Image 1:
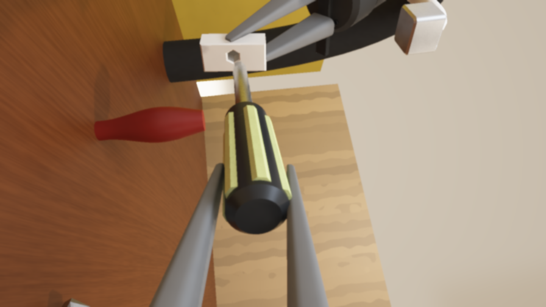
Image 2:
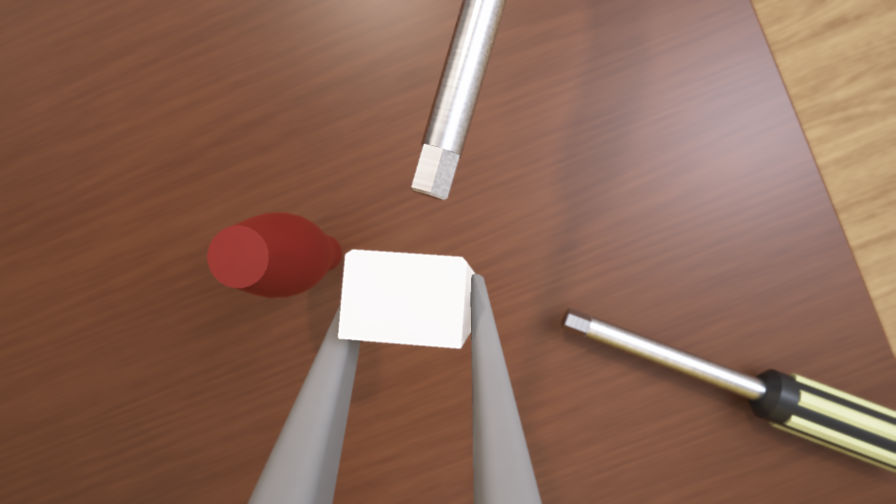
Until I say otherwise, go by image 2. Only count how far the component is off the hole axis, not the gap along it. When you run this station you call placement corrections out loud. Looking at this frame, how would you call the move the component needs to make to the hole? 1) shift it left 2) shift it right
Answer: 2
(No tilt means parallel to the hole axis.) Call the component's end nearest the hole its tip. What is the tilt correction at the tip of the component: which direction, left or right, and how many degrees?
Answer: Right, 12°
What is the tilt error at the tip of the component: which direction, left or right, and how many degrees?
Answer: Left, 12°
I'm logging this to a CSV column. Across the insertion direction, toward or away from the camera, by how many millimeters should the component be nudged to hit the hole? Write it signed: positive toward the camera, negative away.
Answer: -4.5
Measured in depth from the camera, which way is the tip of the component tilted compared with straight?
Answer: Away from the camera
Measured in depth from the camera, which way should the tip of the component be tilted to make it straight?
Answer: Toward the camera
